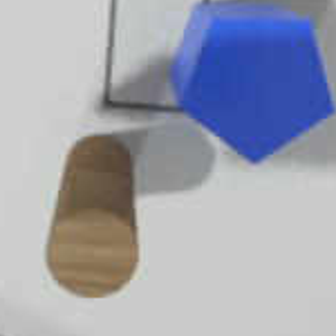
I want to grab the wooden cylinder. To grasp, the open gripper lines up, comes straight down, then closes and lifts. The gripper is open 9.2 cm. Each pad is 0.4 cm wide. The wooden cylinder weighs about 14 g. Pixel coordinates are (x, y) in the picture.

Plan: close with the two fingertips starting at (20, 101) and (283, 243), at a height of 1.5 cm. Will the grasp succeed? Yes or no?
No
